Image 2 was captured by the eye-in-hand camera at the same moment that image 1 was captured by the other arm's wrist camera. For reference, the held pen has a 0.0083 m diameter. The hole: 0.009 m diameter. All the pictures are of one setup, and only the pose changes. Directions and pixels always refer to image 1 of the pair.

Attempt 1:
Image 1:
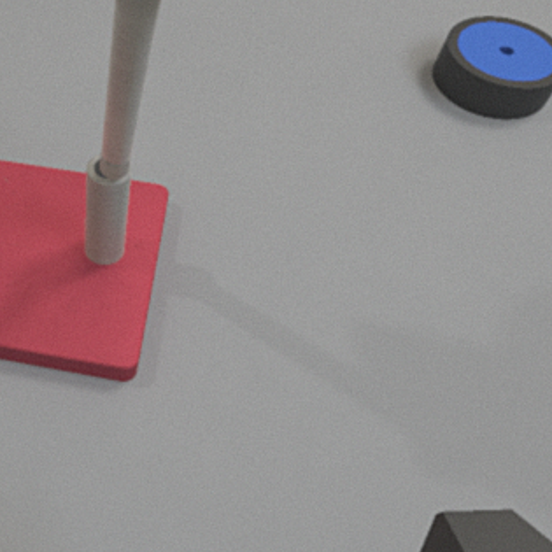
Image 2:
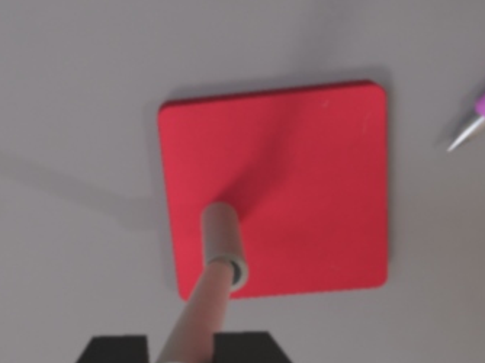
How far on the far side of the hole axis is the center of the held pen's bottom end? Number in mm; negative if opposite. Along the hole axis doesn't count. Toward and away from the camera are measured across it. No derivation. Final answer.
-3.5

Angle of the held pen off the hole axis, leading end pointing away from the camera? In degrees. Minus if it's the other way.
22

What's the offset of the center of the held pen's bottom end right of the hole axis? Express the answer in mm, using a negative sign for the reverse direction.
1.5

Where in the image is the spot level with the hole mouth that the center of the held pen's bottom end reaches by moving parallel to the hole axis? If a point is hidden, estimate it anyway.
(113, 176)

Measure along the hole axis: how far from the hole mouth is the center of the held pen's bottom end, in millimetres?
3.7 mm

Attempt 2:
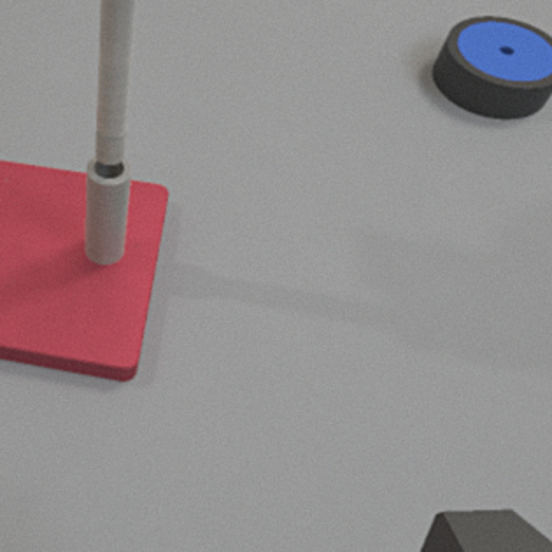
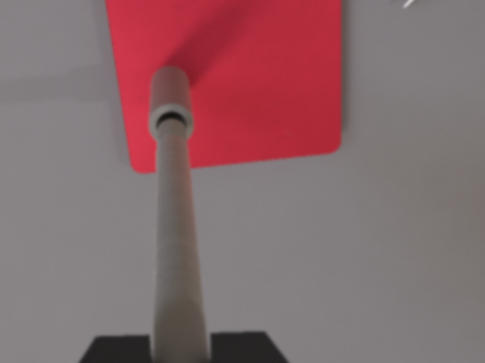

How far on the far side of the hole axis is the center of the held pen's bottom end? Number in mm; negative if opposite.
0.0

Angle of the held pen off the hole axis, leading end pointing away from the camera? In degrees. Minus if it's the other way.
0

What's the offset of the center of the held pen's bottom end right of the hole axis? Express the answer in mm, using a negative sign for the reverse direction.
0.0

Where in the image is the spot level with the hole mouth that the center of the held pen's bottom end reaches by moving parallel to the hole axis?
(109, 167)

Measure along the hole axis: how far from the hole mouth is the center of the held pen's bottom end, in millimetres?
4.3 mm
